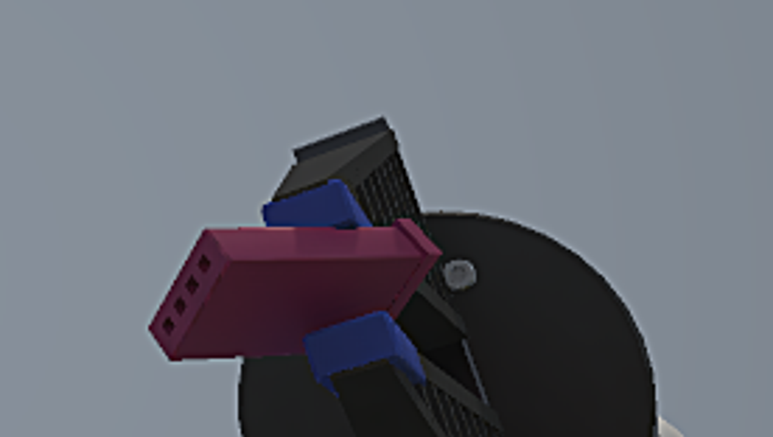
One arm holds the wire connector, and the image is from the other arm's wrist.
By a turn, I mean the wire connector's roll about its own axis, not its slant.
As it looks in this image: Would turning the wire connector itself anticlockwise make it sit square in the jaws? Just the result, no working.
No
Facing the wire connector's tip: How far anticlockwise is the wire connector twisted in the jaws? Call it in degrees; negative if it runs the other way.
25
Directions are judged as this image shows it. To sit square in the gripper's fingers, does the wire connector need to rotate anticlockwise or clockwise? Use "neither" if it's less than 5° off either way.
Clockwise
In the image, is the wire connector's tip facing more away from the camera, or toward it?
Toward
